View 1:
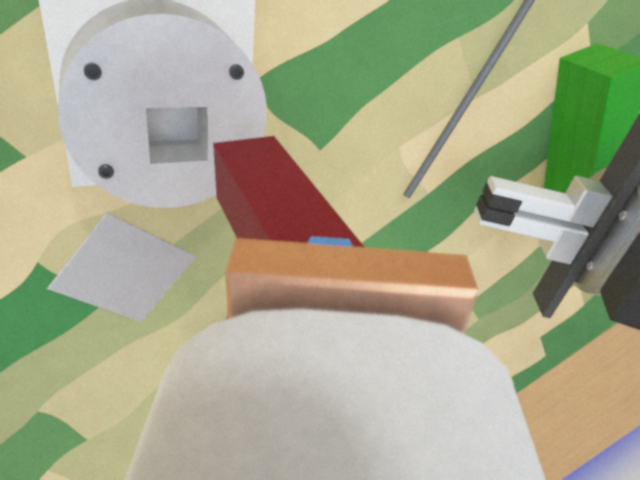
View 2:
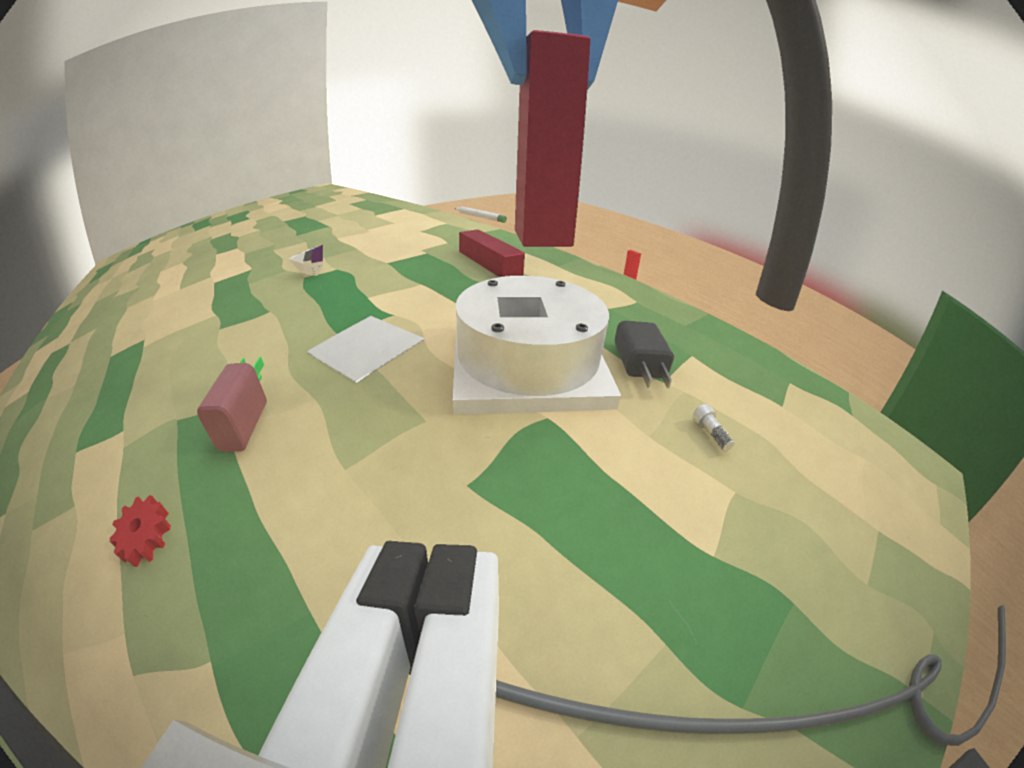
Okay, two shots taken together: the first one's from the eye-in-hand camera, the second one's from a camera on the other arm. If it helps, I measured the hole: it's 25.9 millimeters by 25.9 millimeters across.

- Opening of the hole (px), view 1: (178, 135)
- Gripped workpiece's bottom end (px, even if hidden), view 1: (244, 165)
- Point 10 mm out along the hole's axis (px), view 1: (182, 145)
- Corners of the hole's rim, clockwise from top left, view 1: (145, 108), (207, 106), (208, 160), (150, 164)
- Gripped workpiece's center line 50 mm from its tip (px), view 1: (290, 238)
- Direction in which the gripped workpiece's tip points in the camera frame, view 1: [-0.40, -0.56, 0.72]
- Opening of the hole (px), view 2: (521, 306)
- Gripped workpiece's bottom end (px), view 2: (542, 239)
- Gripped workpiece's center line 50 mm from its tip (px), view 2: (549, 134)
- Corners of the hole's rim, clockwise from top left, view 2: (497, 296), (541, 297), (548, 317), (499, 317)
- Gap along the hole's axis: 0.0445 m
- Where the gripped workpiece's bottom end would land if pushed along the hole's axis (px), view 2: (536, 321)
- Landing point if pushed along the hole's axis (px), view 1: (218, 122)
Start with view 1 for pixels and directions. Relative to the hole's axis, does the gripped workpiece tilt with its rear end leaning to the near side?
No
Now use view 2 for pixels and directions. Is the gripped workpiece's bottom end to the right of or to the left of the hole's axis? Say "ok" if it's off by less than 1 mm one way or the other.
Right
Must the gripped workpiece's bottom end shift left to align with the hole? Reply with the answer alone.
Yes
